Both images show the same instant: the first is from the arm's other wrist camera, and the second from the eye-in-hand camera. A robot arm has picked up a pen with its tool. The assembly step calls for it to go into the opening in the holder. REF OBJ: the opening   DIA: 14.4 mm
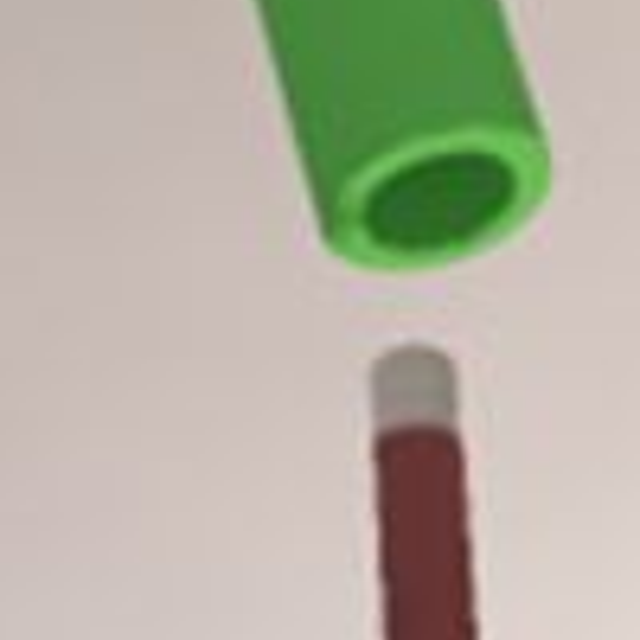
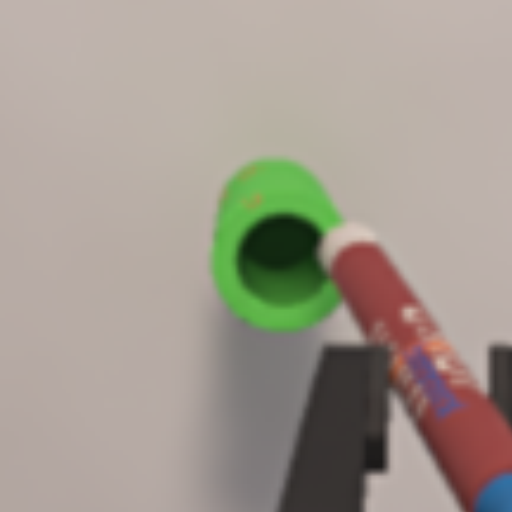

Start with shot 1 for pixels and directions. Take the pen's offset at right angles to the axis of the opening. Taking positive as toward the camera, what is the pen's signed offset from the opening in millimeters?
-7 mm
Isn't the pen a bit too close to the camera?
No
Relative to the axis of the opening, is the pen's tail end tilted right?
No
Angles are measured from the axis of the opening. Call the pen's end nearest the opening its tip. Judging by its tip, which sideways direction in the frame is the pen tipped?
Right
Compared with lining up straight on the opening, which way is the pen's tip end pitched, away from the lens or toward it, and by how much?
Away from the lens, 6°
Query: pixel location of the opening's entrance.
x=438, y=204
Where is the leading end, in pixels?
x=413, y=362
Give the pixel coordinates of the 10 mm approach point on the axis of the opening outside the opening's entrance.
x=467, y=300
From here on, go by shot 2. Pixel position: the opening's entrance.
x=284, y=261
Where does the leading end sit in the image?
x=347, y=249
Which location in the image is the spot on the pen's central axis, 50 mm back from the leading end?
x=434, y=385
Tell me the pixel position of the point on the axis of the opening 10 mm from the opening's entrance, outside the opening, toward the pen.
x=286, y=271
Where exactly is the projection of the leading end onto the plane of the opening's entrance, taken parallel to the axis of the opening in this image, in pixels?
x=342, y=240
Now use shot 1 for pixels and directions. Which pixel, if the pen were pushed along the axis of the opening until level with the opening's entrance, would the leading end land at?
x=384, y=264
